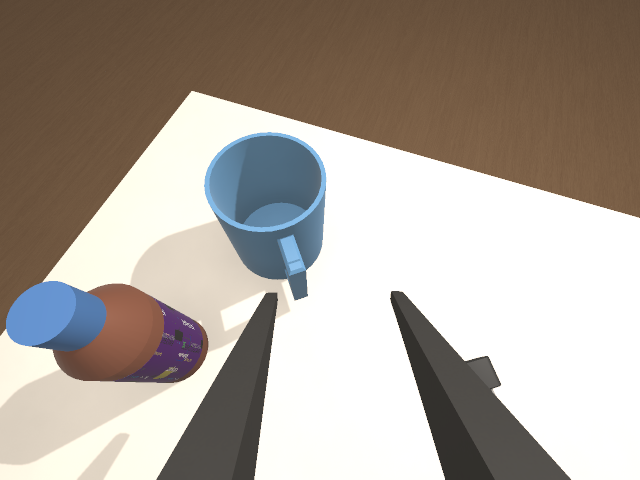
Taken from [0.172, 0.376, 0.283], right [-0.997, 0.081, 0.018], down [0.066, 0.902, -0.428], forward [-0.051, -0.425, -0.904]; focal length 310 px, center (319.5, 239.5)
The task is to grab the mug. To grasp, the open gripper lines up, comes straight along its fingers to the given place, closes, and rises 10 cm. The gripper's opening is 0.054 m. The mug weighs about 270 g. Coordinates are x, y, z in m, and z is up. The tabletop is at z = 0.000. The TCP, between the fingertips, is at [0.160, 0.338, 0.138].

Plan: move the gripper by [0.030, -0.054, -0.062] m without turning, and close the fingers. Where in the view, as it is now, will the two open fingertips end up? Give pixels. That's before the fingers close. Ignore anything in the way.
[242, 248] and [317, 248]

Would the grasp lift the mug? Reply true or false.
true

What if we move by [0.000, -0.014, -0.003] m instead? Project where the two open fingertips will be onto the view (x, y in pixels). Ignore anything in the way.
[277, 270] and [384, 269]

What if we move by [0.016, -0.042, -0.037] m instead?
[257, 249] and [342, 248]

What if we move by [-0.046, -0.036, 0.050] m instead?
[381, 161] and [518, 161]

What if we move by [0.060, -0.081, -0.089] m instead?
[215, 234] and [279, 233]
